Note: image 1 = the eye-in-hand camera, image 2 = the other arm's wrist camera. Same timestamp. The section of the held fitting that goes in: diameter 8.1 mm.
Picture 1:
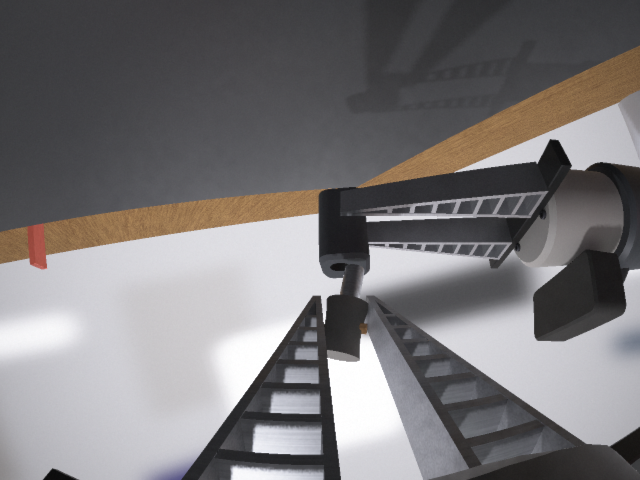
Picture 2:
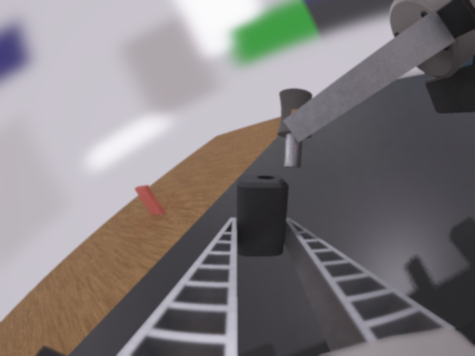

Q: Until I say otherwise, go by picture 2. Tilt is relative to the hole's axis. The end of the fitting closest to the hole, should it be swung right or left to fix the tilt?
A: It should be swung right.

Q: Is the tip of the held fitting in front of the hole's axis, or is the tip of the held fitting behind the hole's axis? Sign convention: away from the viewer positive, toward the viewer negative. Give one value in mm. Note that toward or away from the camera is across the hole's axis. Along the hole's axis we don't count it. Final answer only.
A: -4.6

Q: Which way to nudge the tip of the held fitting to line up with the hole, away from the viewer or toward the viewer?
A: away

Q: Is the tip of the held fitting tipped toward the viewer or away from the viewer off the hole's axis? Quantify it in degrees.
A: toward, 13.2°

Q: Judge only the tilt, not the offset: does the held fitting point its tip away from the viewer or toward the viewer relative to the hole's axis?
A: toward
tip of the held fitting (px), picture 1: (355, 268)
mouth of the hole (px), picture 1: (340, 267)
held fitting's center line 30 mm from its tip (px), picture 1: (340, 337)
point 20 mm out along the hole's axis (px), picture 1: (341, 308)
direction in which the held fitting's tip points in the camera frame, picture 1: [0.22, -0.83, 0.52]
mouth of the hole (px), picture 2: (265, 177)
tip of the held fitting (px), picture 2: (292, 167)
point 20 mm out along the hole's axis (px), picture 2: (267, 138)
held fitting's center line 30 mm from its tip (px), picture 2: (295, 108)
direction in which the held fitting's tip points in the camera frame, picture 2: [-0.08, 1.00, -0.02]
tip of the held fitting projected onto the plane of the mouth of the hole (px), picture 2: (291, 180)
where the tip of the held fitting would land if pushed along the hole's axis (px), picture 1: (354, 254)
